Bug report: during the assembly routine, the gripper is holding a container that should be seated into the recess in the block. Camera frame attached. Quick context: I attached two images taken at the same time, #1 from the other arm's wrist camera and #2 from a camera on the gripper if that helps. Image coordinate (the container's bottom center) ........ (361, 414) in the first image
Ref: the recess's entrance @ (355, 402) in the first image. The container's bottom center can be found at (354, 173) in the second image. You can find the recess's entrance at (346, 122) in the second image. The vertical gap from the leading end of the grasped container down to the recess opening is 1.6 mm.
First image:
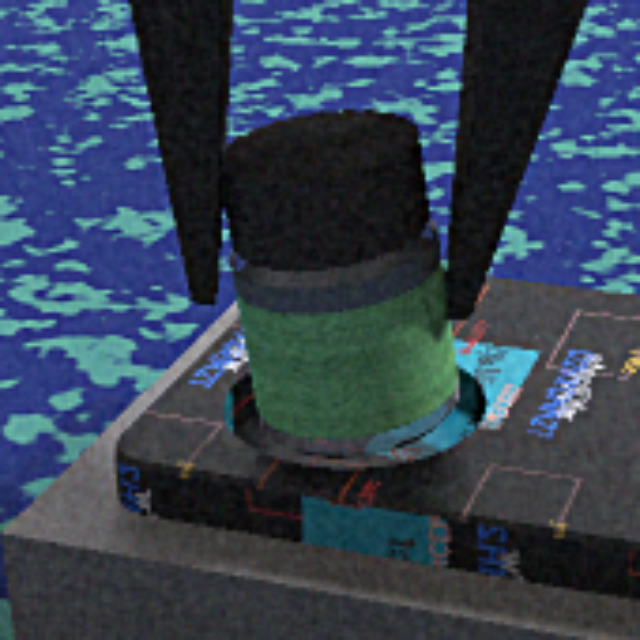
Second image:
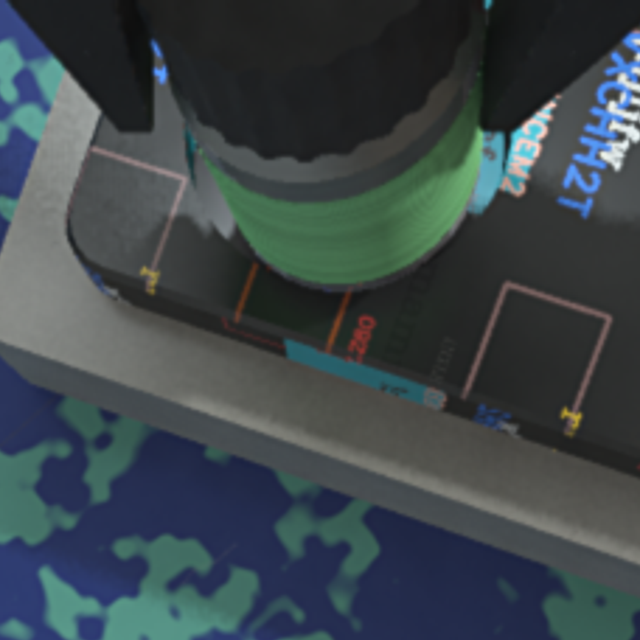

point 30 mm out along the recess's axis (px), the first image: (350, 206)
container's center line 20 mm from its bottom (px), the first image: (340, 284)
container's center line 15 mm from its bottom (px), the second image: (336, 94)
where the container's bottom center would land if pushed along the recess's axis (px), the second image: (354, 181)
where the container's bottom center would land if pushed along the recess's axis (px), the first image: (361, 424)

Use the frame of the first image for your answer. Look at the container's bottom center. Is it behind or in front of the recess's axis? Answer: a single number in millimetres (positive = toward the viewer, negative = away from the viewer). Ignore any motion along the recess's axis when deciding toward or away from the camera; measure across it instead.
6.7

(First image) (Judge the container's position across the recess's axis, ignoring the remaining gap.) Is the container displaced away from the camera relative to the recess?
No

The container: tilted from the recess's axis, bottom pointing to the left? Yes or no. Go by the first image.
no

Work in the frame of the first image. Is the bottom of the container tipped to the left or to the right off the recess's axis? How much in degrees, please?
7.1° right

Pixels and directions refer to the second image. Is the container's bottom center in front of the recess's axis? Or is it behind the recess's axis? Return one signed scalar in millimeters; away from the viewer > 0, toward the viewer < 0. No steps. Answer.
-6.7

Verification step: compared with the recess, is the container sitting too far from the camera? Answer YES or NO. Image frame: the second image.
NO
